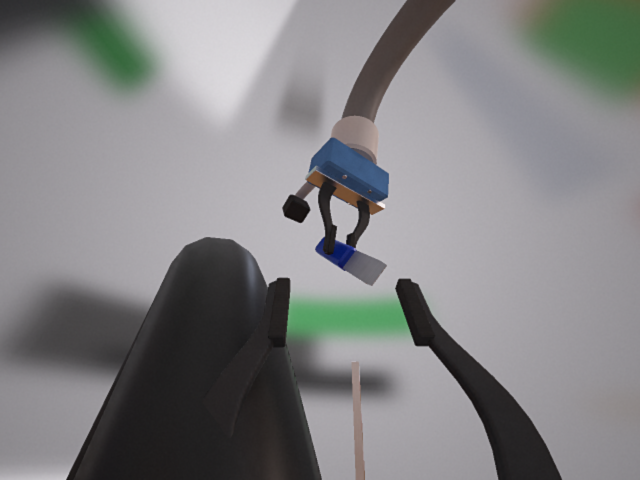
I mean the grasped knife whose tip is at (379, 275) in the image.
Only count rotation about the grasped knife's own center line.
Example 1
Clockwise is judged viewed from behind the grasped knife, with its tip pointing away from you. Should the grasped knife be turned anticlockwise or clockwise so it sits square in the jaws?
Clockwise
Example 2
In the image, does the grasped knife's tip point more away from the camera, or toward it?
Toward
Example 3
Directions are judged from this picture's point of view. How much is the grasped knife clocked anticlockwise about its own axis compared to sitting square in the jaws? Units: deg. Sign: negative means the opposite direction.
-16
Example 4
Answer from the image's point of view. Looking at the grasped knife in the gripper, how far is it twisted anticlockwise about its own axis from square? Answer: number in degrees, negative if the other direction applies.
-16
